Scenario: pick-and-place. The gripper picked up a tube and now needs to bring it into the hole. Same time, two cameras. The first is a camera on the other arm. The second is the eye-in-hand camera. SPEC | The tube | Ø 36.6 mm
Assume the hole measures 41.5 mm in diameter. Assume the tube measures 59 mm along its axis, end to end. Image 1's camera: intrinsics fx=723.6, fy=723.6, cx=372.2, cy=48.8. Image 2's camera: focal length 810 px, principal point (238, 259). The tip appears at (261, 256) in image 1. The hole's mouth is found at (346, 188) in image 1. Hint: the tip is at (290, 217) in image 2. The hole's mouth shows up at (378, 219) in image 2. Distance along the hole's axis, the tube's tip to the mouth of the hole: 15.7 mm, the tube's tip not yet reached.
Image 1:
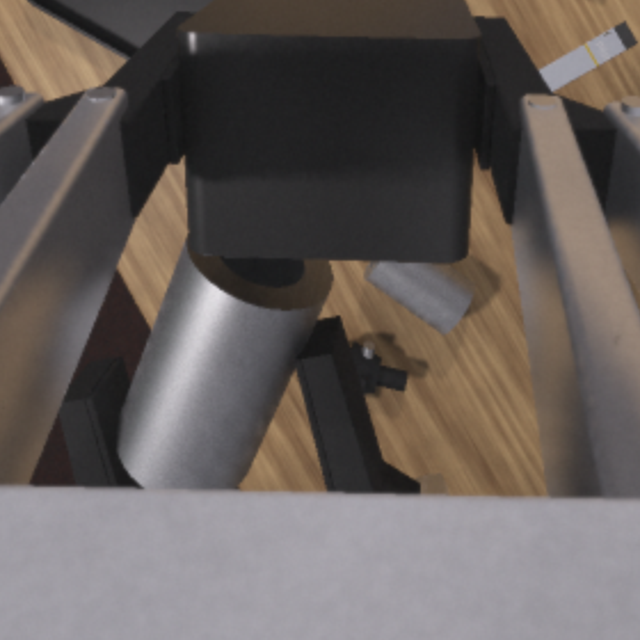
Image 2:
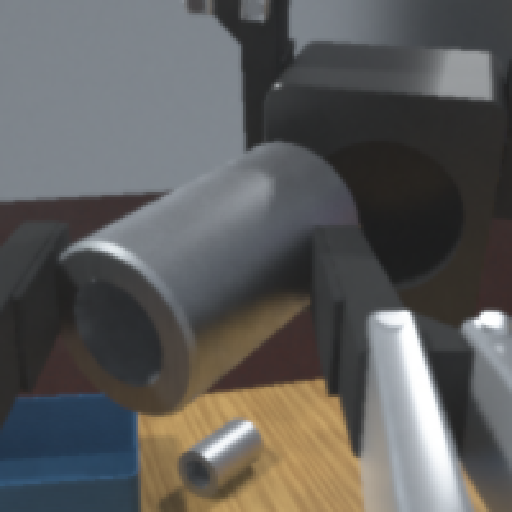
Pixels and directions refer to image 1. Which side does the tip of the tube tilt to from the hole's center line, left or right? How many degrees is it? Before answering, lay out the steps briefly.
Tip at (261, 256)
50 mm back along its center line: (196, 413)
If it were straight, that would be at (266, 430)
The difference has a component of 70.4 px left
At about 3.95 px/mm, that's 70.4 / 3.95 = 17.8 mm
Its tail end leans asin(17.8 / 50) = 21° that way, so its tip points right
So: Right, 21°

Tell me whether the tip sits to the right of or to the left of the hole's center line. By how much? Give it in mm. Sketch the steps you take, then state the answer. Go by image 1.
Tip at (261, 256), hole at (346, 188)
Gap along the axis ≈ 15.7 mm
Pushed straight in, it lands at (260, 196)
Its miss has a component of 85.9 px left
Scale that way ≈ 4.25 px/mm
Offset = 85.9 / 4.25 = 20.2 mm
So: Left, 20.2 mm

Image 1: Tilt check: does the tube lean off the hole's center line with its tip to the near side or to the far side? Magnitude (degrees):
Near side, 4°

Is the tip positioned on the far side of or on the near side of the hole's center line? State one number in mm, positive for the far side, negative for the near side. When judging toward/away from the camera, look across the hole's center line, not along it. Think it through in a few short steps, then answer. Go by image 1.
Image 1: tip at (261, 256), hole at (346, 188)
Image 2: tip at (290, 217), hole at (378, 219)
Let g be the gap along the axis, d the offset away from image 1's camera, and s the offset to the right in image 1
s ≈ -20.2 mm
In image 1 it looks 15.8 mm out along the axis: 0.9 g - 0.43 d - 0.03 s = 15.8
In image 2 it looks 4.0 mm out along the axis: 0.42 g + 0.91 d + 0.01 s = 4.0
Solving: g = 15.6 mm, d = -2.6 mm
So: -2.6

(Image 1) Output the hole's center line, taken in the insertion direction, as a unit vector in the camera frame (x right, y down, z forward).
[0.02, -0.97, -0.25]

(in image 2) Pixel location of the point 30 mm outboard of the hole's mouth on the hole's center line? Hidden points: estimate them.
(365, 276)

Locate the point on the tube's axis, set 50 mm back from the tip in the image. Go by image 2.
(151, 311)

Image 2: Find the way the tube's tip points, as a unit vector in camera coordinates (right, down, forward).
[0.58, -0.40, 0.71]

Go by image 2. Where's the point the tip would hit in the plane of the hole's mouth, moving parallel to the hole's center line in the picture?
(302, 191)
